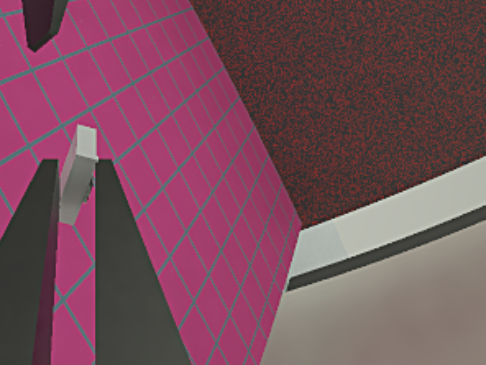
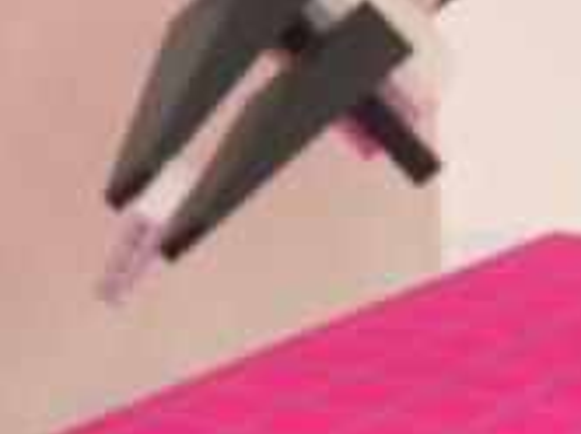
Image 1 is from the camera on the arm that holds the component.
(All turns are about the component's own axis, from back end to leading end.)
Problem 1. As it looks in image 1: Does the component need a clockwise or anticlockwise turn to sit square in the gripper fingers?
Anticlockwise
